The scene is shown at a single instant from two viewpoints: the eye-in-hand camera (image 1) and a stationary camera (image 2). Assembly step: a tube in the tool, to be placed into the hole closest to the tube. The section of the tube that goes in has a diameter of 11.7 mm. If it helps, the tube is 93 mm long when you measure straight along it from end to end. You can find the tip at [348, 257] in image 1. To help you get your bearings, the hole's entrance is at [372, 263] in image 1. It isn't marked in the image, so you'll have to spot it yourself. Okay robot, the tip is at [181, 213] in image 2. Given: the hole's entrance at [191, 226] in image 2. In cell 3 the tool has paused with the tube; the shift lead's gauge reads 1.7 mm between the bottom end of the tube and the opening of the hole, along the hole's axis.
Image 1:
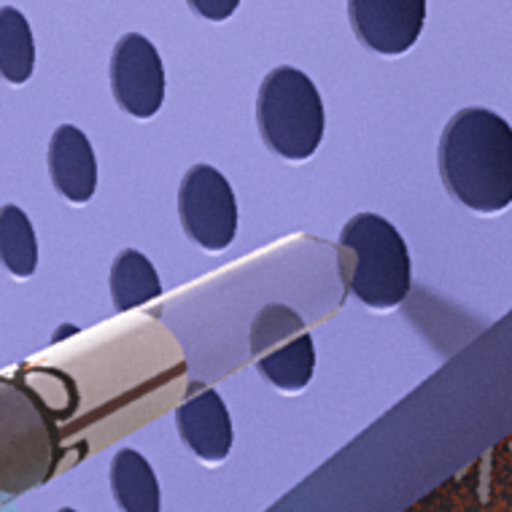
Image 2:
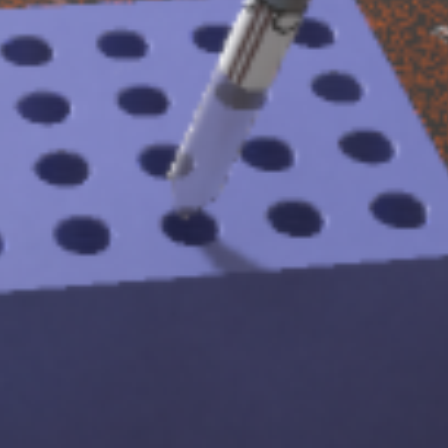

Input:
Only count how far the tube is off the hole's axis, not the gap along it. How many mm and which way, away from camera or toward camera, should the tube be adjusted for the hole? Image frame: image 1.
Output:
2.5 mm toward the camera.

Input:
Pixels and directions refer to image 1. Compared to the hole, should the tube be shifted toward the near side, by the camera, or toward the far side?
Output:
Toward the near side, 2.5 mm.

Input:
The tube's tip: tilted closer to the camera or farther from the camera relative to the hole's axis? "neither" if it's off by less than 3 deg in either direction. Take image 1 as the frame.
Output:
farther

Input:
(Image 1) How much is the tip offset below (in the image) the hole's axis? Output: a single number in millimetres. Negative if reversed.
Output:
-1.6

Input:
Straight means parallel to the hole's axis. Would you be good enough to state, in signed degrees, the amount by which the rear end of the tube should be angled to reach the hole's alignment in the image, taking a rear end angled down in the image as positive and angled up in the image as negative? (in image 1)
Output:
-8°

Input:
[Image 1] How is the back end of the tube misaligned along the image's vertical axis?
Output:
Tilted down

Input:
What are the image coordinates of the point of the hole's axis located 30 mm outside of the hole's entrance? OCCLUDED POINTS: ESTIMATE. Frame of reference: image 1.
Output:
[197, 307]

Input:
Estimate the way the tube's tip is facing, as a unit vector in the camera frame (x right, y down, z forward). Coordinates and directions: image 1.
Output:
[0.53, -0.26, 0.81]

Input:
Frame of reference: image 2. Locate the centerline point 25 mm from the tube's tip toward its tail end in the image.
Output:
[216, 137]

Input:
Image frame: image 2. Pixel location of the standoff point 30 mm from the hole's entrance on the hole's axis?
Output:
[201, 113]

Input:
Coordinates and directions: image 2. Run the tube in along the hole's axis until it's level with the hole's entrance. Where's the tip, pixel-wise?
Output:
[180, 219]

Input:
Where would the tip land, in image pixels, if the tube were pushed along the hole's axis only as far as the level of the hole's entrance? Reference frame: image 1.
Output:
[357, 254]

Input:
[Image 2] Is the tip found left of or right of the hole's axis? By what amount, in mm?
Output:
2.3 mm left

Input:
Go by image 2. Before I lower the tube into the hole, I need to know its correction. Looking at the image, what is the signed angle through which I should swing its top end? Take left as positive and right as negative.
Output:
13°

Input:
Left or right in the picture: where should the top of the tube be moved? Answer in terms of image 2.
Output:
Left
